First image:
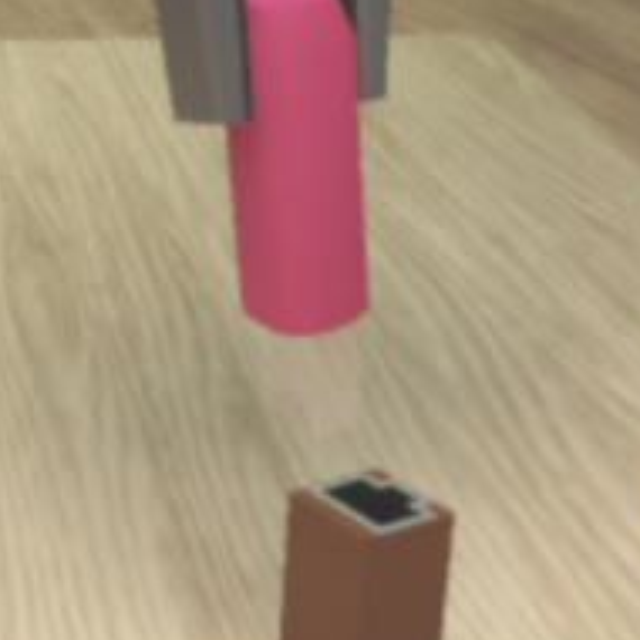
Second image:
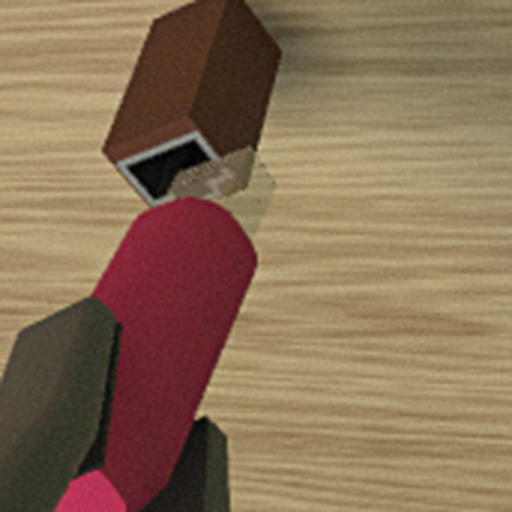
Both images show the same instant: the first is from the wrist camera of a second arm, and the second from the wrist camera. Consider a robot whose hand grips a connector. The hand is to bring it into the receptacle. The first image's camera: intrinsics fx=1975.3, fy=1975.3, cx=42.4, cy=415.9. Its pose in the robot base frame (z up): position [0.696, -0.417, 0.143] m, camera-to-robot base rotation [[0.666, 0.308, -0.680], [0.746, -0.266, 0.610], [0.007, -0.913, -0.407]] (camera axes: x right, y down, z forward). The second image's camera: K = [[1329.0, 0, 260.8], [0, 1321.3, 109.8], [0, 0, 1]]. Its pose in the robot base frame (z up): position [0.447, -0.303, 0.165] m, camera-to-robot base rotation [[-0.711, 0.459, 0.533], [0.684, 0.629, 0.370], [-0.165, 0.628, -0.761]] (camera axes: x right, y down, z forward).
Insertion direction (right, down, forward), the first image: [-0.01, 0.91, 0.41]
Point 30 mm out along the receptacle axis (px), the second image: (121, 332)
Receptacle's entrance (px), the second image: (174, 170)
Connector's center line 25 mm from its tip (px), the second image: (168, 298)
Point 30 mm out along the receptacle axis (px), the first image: (389, 278)
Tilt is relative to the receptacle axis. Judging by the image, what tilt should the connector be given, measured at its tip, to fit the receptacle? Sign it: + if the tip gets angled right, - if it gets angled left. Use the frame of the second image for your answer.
-7°
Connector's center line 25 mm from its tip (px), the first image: (299, 236)
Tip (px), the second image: (227, 178)
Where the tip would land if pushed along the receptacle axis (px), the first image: (308, 469)
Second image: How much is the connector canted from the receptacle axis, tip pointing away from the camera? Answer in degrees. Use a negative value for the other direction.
6
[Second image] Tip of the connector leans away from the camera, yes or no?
Yes
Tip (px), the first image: (312, 413)
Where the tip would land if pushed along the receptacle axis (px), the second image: (238, 139)
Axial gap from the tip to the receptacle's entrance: 0.008 m
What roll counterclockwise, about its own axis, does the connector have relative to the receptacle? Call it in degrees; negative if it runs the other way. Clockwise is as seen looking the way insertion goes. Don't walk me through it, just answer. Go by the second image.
0
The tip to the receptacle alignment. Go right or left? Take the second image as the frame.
Left
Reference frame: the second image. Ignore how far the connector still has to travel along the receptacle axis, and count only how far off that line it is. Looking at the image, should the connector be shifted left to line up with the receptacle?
Yes
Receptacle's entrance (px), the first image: (371, 502)
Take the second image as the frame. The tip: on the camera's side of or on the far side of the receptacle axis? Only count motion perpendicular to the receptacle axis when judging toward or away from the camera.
Camera's side
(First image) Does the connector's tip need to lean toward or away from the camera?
It needs to lean toward the camera.
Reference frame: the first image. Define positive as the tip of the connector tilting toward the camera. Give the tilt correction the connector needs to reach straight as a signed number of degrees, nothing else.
6
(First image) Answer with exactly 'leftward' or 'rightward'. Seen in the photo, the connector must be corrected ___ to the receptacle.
rightward
